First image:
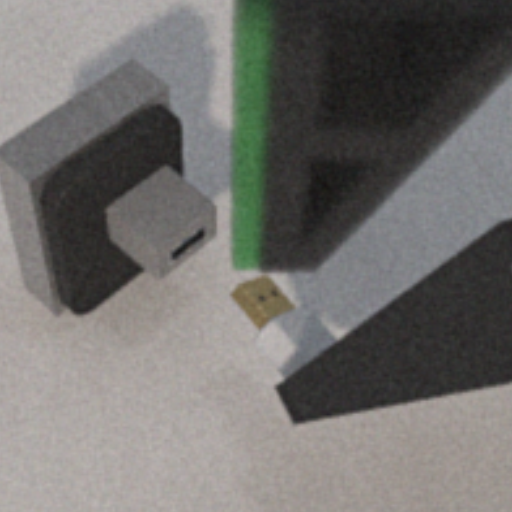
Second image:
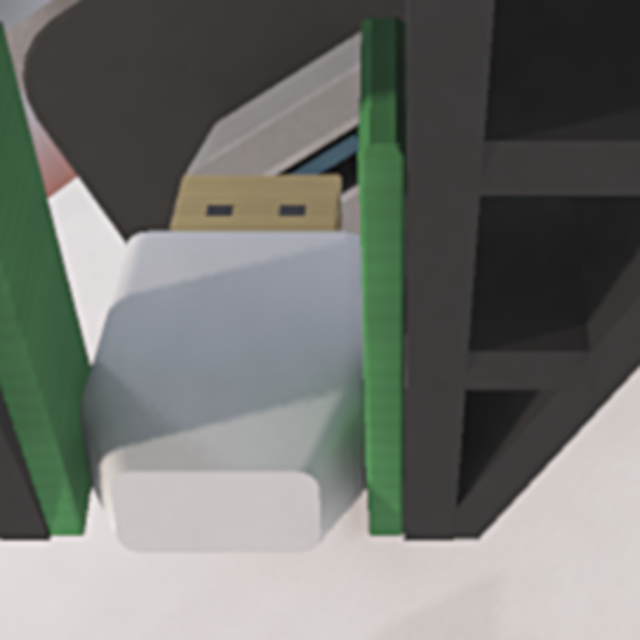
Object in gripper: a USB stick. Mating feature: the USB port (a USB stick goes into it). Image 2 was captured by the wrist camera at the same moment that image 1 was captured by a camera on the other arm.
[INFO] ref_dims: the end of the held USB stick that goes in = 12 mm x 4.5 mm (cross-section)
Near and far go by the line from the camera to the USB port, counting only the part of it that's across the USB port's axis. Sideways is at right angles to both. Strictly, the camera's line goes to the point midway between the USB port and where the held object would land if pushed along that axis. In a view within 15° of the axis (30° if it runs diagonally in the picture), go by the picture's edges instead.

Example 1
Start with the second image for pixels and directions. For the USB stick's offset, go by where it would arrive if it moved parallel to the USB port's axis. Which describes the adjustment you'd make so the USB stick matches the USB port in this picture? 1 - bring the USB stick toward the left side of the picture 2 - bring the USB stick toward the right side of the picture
2
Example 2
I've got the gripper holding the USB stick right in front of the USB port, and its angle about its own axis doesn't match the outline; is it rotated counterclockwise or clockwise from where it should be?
It's rotated 32° clockwise from where it should be.
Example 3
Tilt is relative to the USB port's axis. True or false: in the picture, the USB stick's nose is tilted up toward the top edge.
True
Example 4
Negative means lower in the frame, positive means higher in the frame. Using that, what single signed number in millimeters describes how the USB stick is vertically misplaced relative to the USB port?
+4 mm
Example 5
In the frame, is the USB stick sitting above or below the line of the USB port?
Above
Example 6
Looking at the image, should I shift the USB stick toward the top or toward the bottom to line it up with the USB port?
Shift it toward the bottom of the image.
